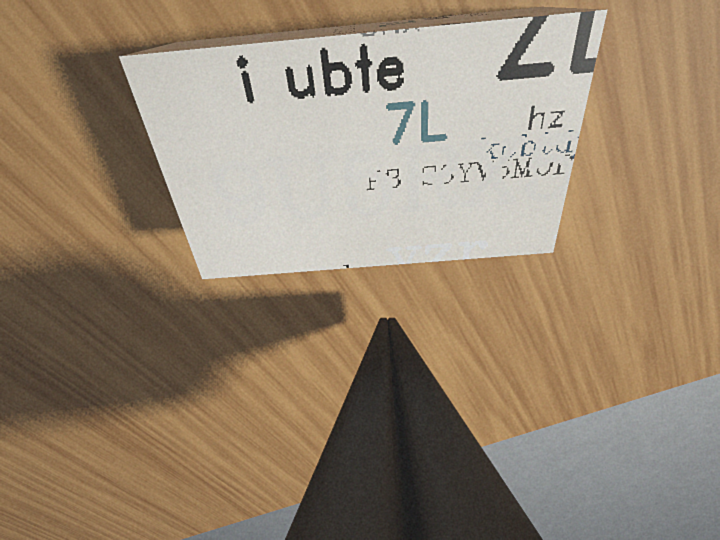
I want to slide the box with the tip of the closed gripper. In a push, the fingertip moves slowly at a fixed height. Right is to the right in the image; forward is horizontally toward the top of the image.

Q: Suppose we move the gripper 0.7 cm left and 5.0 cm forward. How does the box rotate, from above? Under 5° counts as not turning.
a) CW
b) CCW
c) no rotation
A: c
